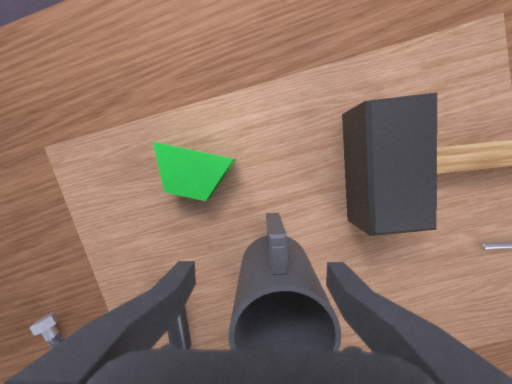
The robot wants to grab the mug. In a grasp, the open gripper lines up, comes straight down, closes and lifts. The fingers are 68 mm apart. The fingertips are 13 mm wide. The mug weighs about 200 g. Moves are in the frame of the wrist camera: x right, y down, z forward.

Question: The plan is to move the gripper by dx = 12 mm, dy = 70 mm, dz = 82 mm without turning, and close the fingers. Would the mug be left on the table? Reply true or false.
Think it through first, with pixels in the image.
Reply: Open fingertips: (234, 316) and (310, 317)
Their height above the table: 40 mm
Way in: clear.
The fingers overlap it by 54 mm from their tips.
They meet a corner or a slope.
That's too steep for friction to hold.
Answer: true

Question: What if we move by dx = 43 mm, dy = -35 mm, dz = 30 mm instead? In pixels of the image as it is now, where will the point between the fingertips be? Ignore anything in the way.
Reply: (324, 202)

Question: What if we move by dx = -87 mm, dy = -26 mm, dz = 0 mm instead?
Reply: (92, 224)

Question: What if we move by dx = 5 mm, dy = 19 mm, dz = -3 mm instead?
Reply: (270, 313)

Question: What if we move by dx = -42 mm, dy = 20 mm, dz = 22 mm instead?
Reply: (192, 293)

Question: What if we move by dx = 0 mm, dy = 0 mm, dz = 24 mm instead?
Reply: (259, 259)

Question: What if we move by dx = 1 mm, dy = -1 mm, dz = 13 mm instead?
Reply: (262, 262)
